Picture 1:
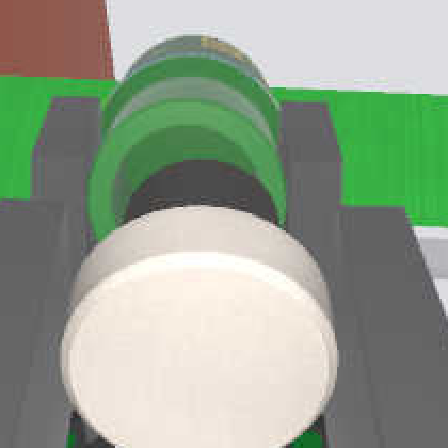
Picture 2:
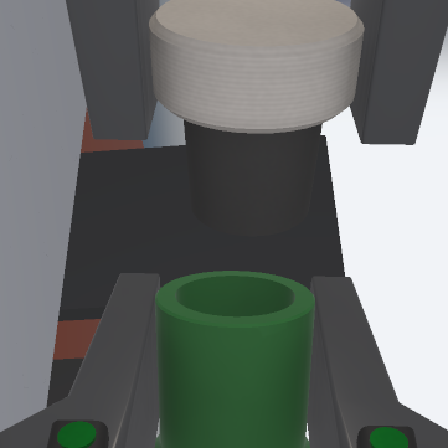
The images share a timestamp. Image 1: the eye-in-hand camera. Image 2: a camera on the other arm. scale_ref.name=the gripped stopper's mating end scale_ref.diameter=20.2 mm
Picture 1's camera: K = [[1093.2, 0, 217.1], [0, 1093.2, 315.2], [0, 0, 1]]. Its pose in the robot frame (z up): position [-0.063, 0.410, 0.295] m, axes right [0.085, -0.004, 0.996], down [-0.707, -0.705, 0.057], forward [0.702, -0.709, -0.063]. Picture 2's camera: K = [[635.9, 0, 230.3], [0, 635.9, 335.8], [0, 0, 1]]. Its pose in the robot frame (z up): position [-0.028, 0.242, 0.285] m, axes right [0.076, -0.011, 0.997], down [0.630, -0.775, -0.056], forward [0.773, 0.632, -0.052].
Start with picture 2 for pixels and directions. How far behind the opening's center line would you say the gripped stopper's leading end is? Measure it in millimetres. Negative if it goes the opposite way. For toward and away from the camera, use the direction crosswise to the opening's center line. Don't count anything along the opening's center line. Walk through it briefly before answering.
Picture 2: leading end at [249, 203], opening at [235, 294]
Picture 1: leading end at [201, 228], opening at [186, 200]
Let g be the gap along the axis, d the offset away from picture 2's camera, and s the offset to the right in picture 2
s ≈ 2.1 mm
In picture 2 it looks 14.6 mm out along the axis: 0.94 g + 0.34 d = 14.6
In picture 1 it looks 3.2 mm out along the axis: 0.21 g - 0.98 d - 0.06 s = 3.2
Solving: g = 15.6 mm, d = -0.1 mm
So: -0.1
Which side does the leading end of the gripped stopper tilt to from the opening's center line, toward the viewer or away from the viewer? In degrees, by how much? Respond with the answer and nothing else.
18° away
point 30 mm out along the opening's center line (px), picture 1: [181, 257]
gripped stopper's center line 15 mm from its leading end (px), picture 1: [200, 299]
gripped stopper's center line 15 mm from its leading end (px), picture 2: [253, 112]
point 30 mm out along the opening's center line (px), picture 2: [238, 108]
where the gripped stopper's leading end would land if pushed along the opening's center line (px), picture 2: [247, 294]
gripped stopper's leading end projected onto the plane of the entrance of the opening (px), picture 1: [202, 201]
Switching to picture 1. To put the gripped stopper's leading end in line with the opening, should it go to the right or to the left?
left
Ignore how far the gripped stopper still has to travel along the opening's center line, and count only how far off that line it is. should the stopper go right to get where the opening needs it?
no
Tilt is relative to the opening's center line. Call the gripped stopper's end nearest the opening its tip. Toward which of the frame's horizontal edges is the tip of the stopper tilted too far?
Toward the top edge
